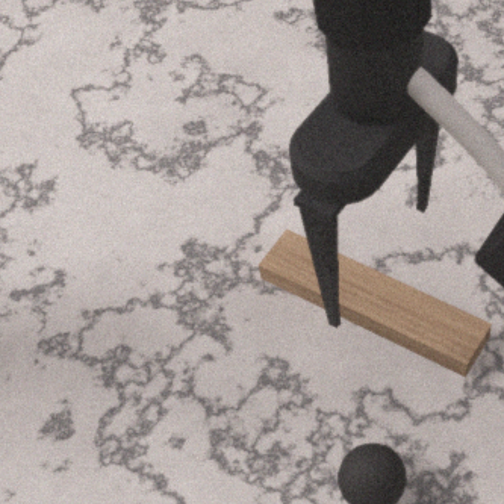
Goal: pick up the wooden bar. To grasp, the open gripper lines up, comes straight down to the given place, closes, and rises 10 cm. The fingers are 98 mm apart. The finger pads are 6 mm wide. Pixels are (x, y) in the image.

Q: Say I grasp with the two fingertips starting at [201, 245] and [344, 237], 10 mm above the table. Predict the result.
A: A finger catches its edge, and pushes it aside.
